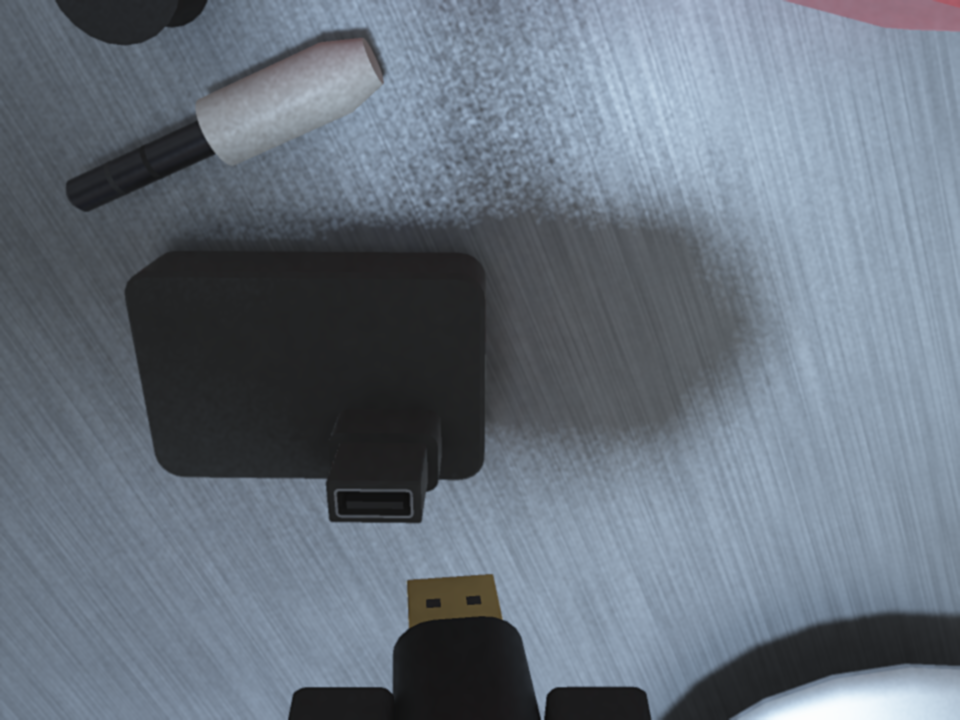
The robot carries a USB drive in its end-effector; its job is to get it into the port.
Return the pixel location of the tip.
(450, 589)
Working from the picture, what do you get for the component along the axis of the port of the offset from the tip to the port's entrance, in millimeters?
24.0
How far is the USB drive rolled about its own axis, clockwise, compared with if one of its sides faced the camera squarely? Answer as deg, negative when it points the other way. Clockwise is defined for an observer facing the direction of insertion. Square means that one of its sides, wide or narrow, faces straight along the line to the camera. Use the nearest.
5
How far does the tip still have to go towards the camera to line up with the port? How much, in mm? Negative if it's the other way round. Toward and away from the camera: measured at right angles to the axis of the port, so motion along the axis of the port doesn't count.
-4.7
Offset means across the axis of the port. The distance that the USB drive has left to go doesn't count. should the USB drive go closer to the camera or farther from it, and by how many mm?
farther from the camera, 4.7 mm
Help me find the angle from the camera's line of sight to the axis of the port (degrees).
35
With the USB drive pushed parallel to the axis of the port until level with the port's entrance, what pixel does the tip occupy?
(457, 492)
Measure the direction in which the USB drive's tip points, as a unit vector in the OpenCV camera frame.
[-0.11, -0.35, 0.93]
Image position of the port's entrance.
(373, 503)
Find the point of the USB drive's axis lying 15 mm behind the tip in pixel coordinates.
(460, 666)
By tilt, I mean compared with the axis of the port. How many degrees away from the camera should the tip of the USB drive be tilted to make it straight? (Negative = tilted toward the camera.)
-5°
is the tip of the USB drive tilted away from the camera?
yes
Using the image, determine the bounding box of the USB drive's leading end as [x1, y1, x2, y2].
[406, 572, 493, 605]
